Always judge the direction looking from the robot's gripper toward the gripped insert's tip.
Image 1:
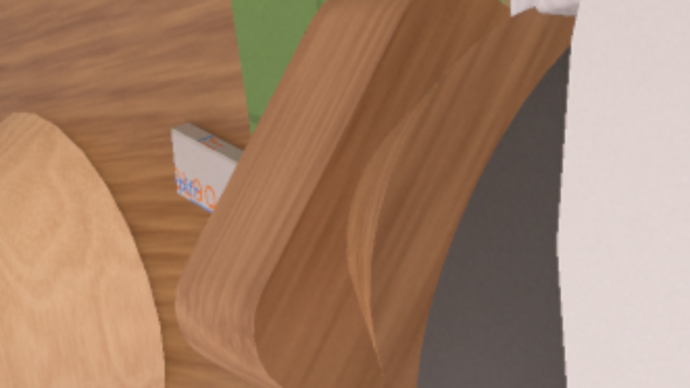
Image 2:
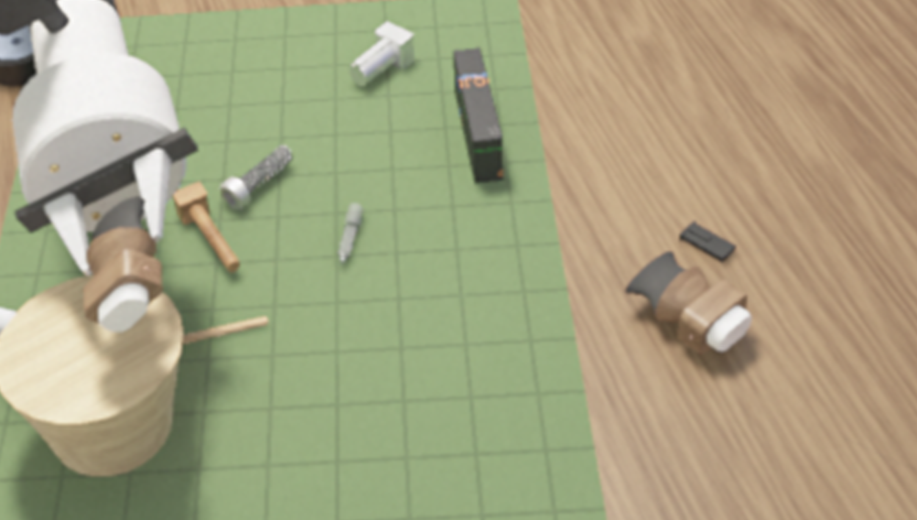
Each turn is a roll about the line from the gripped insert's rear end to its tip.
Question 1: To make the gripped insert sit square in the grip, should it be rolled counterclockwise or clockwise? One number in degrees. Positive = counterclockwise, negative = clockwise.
28
